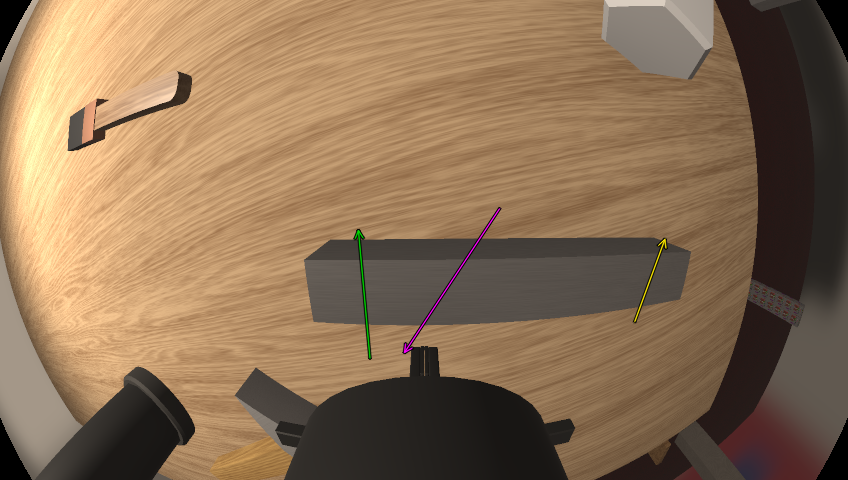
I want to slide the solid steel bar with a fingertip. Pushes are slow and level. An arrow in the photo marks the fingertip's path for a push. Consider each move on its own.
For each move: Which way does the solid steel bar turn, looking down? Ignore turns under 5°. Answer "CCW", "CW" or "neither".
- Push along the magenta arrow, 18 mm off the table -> CCW
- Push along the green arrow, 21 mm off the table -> CW
